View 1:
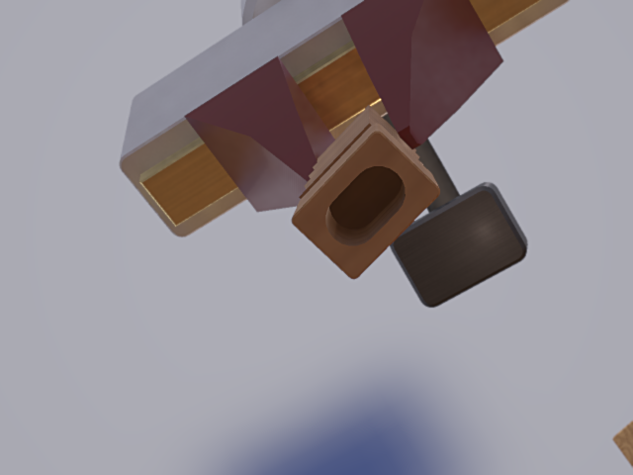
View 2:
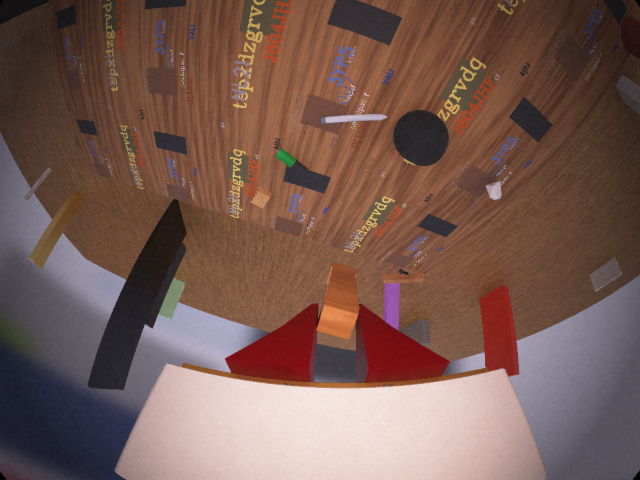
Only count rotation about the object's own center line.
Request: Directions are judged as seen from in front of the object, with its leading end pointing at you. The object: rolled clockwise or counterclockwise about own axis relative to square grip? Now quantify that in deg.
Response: 15° counterclockwise
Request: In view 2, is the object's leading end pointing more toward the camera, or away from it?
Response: away
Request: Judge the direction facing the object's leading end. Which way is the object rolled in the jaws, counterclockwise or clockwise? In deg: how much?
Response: 15° counterclockwise
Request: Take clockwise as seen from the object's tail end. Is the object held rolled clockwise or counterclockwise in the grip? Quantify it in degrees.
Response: 15° clockwise
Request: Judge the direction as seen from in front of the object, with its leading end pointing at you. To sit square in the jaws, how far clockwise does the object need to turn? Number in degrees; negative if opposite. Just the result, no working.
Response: +15
